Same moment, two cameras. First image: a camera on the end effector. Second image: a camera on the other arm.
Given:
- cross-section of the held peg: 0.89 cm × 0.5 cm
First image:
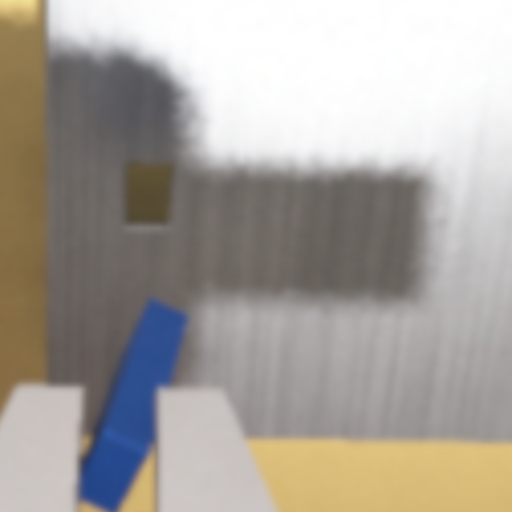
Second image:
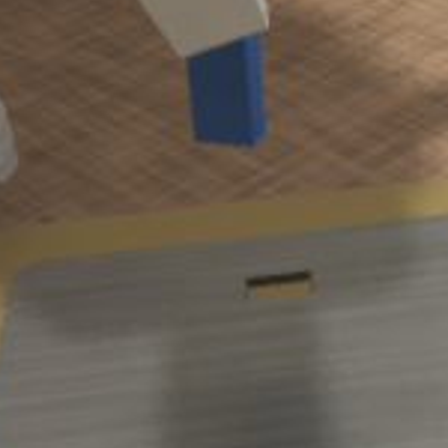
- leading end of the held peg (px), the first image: (155, 334)
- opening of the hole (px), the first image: (148, 196)
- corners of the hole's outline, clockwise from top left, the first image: (127, 163), (172, 165), (169, 228), (125, 227)
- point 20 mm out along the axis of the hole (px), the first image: (149, 275)
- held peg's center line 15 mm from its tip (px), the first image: (130, 409)
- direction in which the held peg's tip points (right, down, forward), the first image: [0.16, -0.29, 0.94]
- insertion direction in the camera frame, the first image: [-0.02, -0.37, 0.93]
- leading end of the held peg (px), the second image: (230, 139)
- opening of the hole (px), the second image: (278, 284)
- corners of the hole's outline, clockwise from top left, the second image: (246, 276), (309, 269), (311, 293), (246, 301)
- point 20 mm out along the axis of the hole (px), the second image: (260, 178)
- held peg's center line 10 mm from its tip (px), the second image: (224, 71)
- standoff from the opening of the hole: 28 mm
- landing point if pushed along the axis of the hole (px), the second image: (258, 290)
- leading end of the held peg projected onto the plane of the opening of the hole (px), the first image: (153, 216)
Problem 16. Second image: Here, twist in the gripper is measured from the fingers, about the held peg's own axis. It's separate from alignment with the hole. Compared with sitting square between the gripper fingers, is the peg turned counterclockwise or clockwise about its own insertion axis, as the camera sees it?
Clockwise
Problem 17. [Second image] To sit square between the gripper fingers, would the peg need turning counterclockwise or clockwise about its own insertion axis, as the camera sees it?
Counterclockwise
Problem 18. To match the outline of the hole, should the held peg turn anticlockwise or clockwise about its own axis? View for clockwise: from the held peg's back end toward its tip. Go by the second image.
anticlockwise
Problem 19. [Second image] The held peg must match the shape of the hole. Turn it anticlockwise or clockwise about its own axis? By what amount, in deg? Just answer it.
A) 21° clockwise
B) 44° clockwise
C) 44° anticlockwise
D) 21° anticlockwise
D
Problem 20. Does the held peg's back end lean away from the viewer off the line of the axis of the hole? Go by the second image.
yes
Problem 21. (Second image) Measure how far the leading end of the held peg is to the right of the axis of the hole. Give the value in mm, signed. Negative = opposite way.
-3
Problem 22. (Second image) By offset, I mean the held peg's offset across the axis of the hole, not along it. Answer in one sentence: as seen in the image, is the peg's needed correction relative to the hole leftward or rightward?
Its needed correction is rightward.
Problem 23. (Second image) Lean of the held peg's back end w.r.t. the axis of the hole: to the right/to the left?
right
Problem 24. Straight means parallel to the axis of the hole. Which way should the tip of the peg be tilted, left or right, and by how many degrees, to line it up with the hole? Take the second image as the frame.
Right, 5 degrees
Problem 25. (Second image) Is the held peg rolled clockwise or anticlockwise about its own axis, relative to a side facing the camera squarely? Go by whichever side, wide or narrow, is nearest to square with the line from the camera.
clockwise
